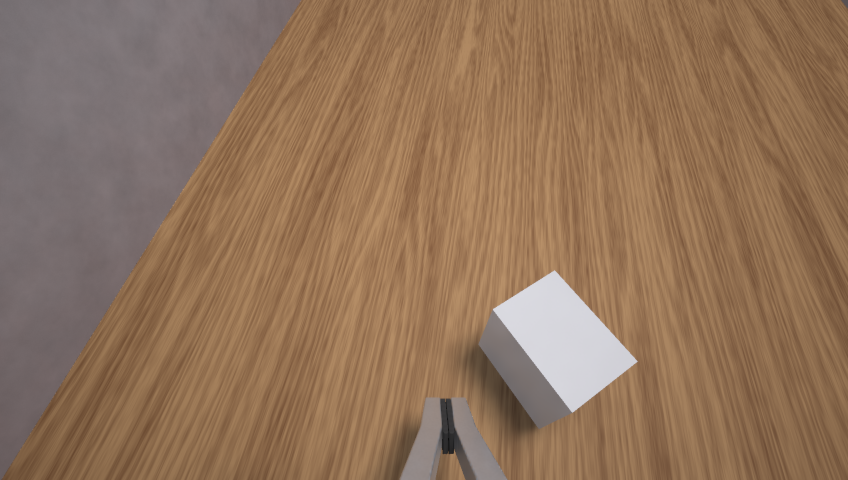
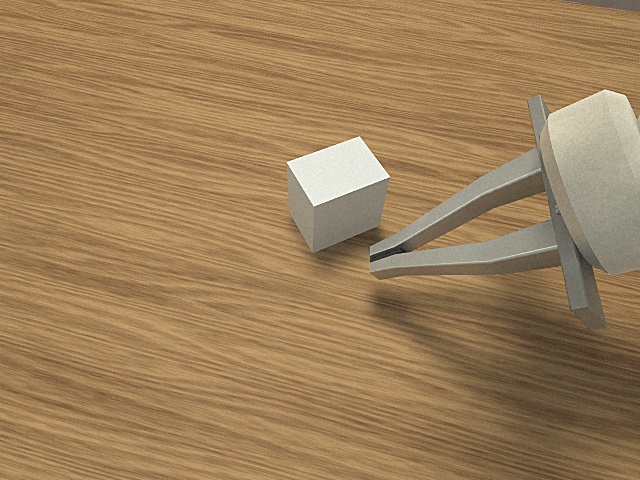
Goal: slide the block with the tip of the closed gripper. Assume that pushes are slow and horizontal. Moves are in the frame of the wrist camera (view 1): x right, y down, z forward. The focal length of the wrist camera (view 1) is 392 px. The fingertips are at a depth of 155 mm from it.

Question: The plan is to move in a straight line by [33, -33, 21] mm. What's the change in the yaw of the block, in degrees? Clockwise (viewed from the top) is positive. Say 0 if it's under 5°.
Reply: 21

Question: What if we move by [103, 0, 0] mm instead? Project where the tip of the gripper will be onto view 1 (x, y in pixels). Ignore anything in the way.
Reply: [705, 408]
